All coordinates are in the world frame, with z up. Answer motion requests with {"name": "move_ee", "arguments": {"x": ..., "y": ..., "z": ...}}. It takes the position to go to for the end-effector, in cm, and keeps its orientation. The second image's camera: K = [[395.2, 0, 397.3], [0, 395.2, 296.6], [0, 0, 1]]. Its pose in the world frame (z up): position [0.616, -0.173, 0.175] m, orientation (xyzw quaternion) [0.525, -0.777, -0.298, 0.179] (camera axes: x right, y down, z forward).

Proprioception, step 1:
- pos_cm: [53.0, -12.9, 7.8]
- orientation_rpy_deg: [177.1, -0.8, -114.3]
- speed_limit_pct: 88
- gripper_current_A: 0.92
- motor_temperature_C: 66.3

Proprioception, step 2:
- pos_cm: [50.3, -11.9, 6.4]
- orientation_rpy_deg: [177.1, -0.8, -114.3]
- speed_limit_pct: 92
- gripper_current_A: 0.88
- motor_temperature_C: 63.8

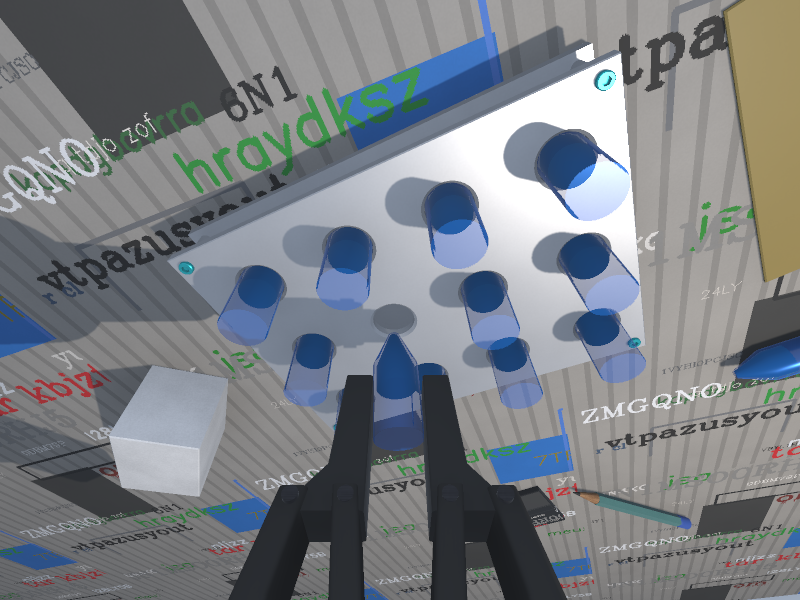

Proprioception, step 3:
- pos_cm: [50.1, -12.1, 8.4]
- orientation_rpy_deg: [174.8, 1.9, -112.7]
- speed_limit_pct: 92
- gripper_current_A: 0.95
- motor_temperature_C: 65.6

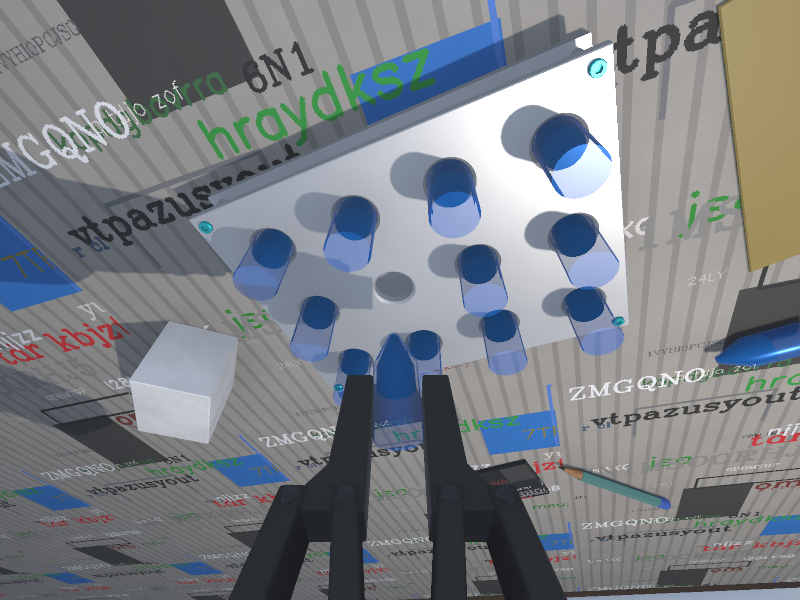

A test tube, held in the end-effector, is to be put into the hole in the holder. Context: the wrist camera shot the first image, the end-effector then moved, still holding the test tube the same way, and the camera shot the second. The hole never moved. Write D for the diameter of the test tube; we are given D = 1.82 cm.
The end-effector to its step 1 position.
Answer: {"name": "move_ee", "arguments": {"x": 53.0, "y": -12.9, "z": 7.8}}

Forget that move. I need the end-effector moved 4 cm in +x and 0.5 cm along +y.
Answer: {"name": "move_ee", "arguments": {"x": 54.1, "y": -11.6, "z": 8.4}}
